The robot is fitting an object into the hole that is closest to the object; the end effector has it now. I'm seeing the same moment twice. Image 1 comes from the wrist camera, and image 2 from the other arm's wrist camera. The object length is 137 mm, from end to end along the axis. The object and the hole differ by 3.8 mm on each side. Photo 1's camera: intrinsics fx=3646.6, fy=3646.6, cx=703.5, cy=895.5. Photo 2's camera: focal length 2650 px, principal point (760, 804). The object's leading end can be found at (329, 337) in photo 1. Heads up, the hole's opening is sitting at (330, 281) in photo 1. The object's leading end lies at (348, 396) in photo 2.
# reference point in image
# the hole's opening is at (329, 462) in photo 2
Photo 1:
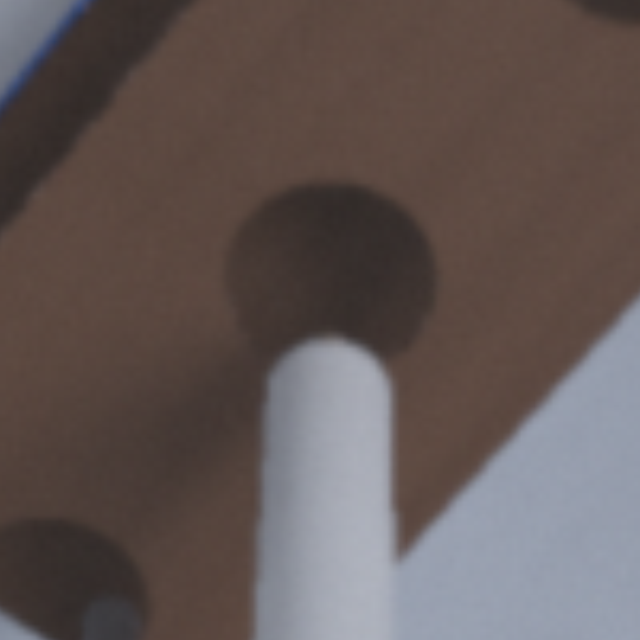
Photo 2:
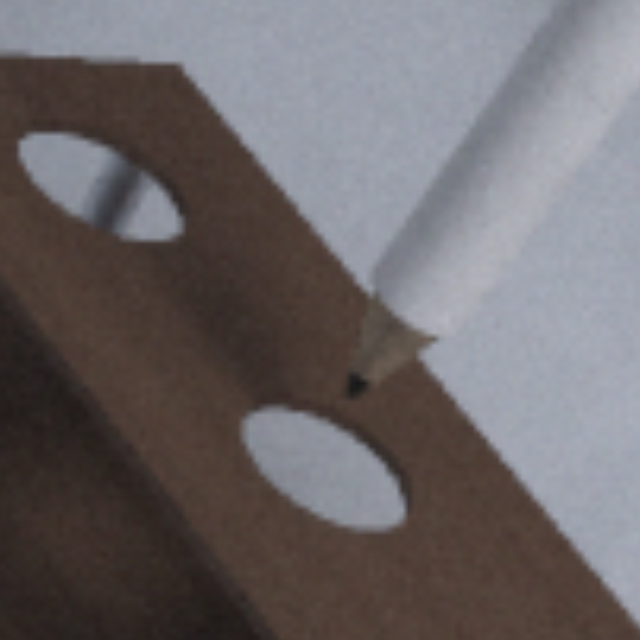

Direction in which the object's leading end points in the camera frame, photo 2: [-0.58, 0.64, 0.50]
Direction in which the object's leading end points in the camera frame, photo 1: [-0.08, -0.52, 0.85]
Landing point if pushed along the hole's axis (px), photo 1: (327, 299)
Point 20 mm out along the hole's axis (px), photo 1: (336, 397)

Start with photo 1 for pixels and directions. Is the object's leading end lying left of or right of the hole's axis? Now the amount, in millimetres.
0 mm

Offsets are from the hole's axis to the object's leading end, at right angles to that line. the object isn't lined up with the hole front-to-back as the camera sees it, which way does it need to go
forward, toward the camera

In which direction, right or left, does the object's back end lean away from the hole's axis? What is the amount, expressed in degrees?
Left, 1°

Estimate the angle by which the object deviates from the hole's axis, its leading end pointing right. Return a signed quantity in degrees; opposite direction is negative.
1
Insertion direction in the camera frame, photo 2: [-0.54, 0.64, 0.54]
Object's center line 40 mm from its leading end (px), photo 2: (603, 37)

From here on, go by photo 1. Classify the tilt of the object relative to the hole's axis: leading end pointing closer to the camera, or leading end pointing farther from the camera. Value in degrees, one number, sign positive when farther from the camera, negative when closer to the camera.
3

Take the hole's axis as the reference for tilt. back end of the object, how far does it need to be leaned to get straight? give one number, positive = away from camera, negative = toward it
+3°
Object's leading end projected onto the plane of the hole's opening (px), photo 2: (313, 451)
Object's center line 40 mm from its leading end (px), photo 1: (325, 569)
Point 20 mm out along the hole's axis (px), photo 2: (435, 293)

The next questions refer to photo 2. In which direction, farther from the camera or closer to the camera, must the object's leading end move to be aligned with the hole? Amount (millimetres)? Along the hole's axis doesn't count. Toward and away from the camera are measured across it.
0 mm
